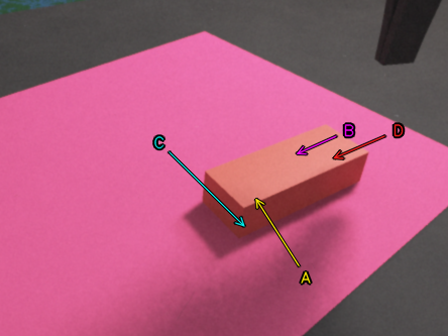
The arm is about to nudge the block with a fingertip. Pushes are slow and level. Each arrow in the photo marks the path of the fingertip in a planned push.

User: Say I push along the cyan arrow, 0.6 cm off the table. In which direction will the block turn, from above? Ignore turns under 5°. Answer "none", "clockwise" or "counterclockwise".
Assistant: counterclockwise
